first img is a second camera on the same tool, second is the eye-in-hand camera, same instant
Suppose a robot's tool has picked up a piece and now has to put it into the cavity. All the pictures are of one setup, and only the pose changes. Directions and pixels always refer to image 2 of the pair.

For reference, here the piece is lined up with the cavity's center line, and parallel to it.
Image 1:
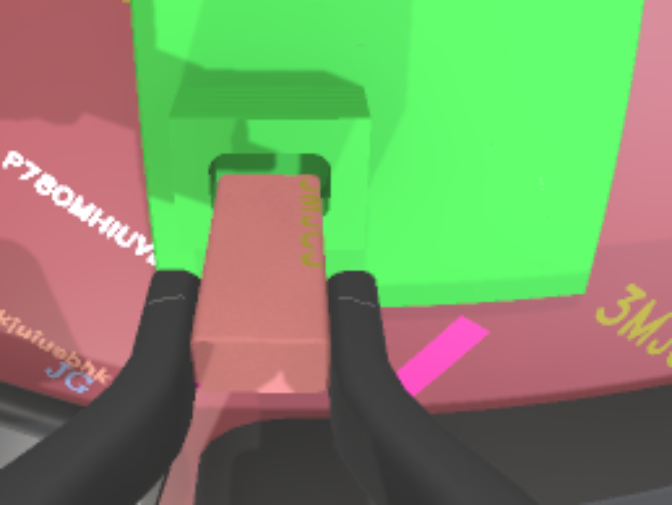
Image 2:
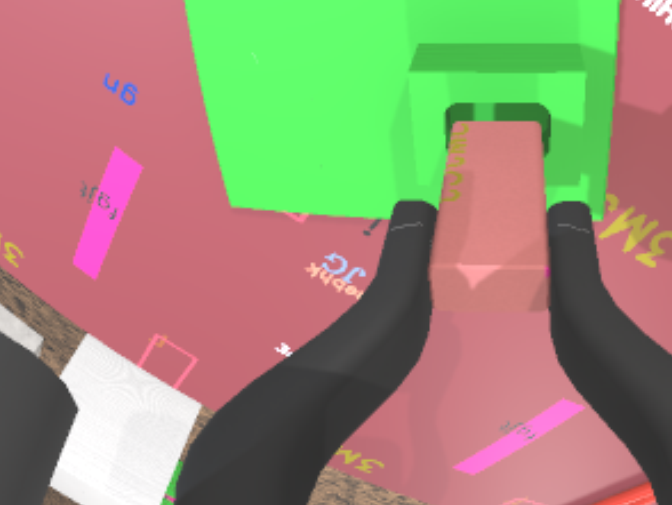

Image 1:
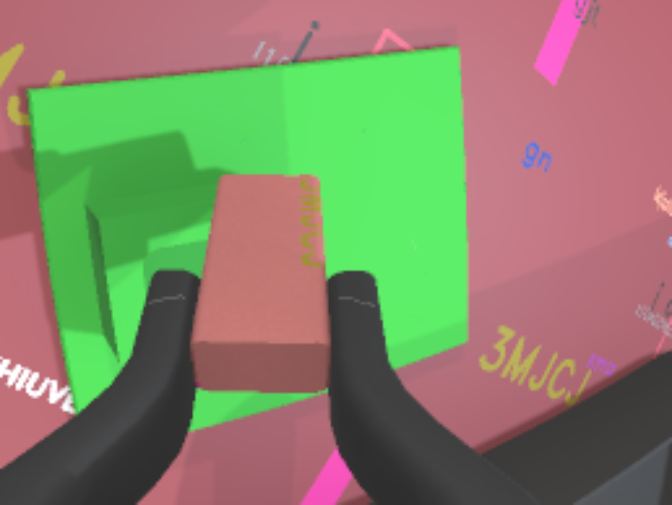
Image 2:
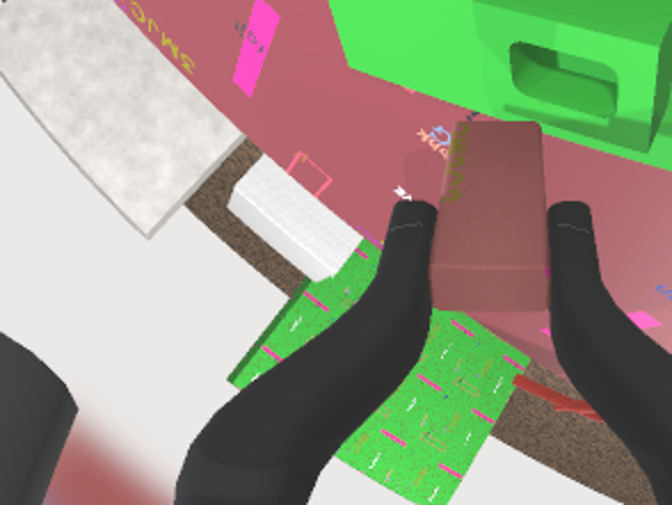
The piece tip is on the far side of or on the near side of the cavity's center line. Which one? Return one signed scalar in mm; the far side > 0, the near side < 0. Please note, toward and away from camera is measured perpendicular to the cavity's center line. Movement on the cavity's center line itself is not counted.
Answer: +18

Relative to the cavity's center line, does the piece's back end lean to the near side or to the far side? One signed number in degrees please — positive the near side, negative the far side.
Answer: +28

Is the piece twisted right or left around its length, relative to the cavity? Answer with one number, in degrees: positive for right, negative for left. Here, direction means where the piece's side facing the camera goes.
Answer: 0

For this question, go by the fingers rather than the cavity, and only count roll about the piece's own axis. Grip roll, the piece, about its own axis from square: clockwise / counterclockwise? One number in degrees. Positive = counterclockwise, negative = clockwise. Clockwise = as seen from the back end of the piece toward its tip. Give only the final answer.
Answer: 0

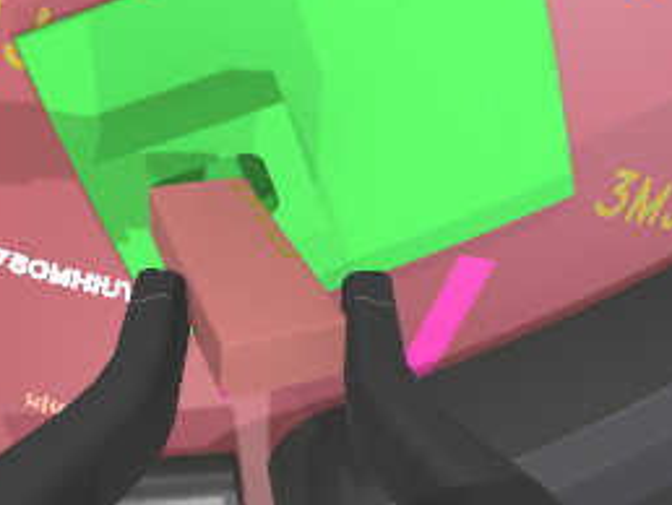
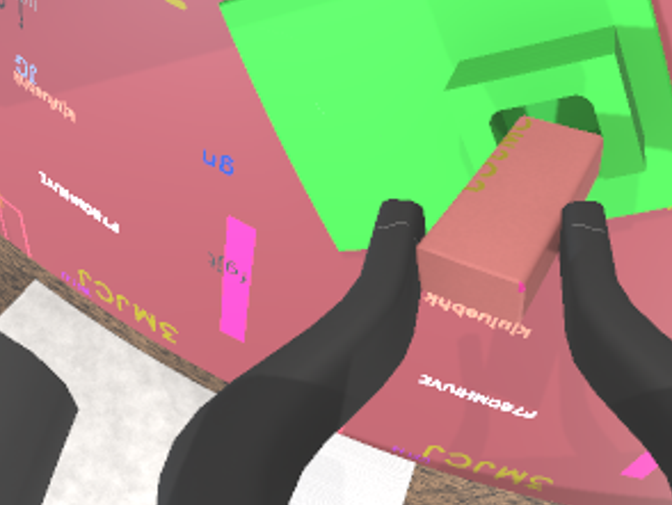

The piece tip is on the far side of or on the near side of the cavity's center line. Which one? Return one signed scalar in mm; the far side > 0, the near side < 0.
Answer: 0

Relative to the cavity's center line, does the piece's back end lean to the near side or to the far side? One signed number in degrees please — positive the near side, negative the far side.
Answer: -2

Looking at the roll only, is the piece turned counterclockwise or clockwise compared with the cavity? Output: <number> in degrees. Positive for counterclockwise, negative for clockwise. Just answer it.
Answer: -22

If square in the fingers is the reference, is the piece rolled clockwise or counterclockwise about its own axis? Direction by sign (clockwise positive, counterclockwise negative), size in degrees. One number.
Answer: +4

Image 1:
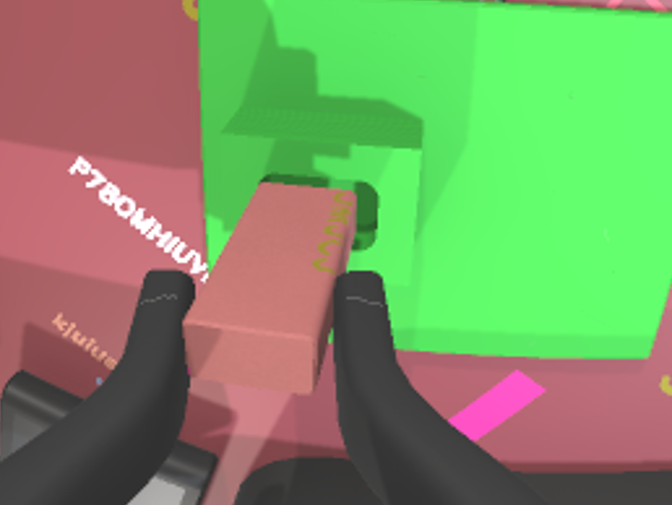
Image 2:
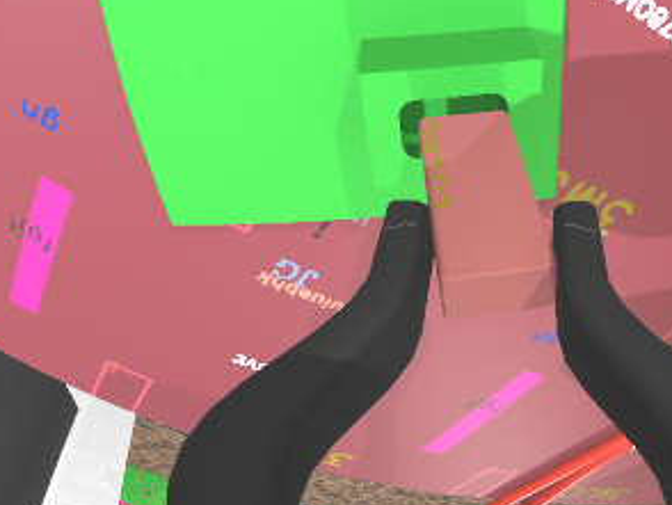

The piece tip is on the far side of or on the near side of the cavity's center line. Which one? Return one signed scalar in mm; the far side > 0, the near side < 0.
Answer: +1

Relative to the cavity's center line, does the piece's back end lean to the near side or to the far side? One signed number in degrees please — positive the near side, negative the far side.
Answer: 0

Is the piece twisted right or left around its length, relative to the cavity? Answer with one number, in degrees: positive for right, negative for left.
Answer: 0

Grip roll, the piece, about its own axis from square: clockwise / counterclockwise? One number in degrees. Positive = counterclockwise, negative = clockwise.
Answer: 0

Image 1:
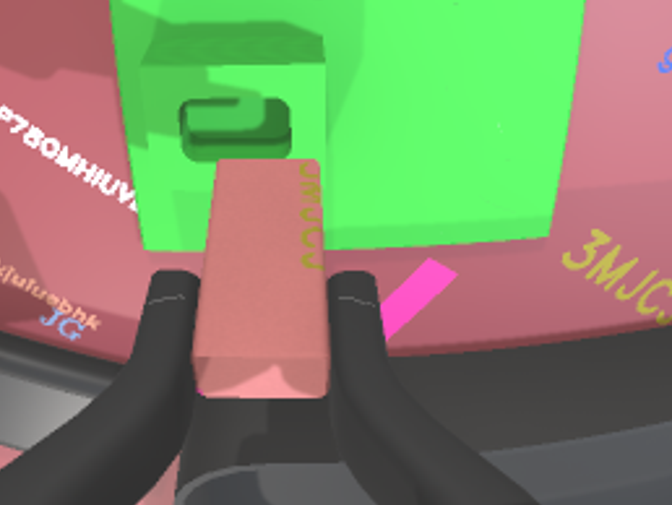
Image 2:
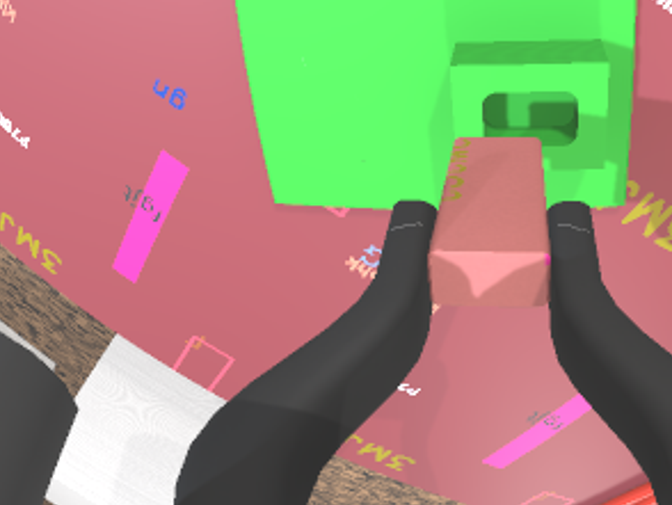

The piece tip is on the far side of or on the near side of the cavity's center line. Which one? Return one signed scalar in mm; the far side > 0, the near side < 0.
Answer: 0

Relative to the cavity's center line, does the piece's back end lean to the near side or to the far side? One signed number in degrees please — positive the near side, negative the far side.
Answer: +6

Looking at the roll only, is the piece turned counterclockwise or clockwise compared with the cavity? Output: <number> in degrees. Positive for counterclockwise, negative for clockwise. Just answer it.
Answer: -1

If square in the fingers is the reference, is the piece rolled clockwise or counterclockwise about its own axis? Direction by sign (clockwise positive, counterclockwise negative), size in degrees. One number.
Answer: 0

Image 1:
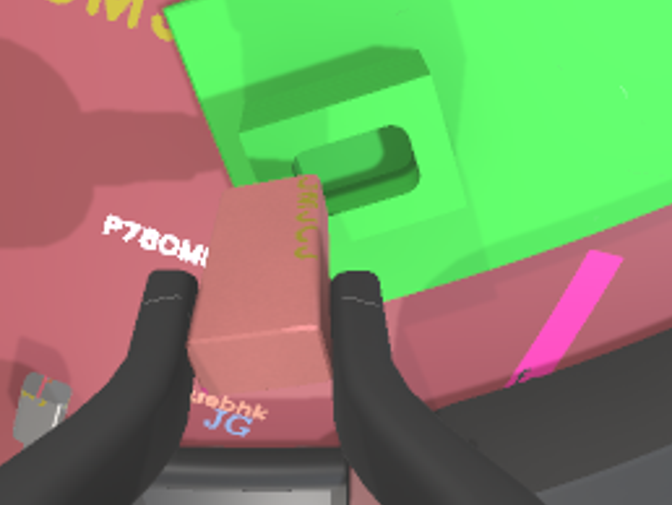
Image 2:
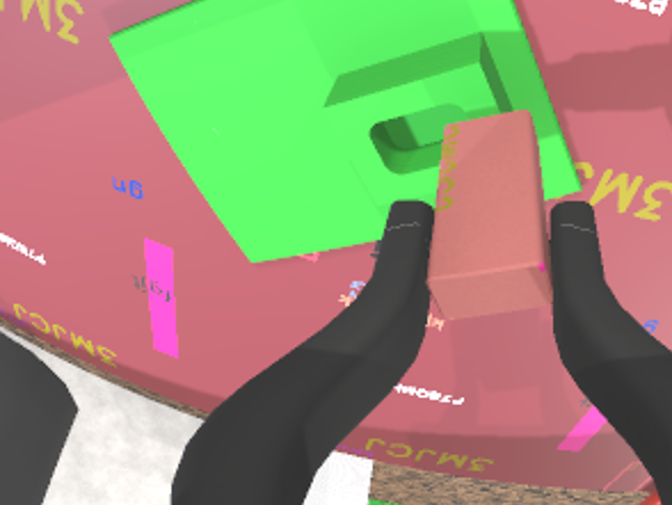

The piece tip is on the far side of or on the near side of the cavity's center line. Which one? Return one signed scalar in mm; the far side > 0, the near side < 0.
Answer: -6

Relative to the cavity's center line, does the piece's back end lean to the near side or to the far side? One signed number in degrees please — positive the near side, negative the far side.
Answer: 0

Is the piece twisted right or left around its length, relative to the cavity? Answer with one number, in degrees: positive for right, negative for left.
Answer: +6

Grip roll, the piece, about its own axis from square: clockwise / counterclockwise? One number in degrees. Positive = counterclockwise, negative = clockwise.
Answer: +12
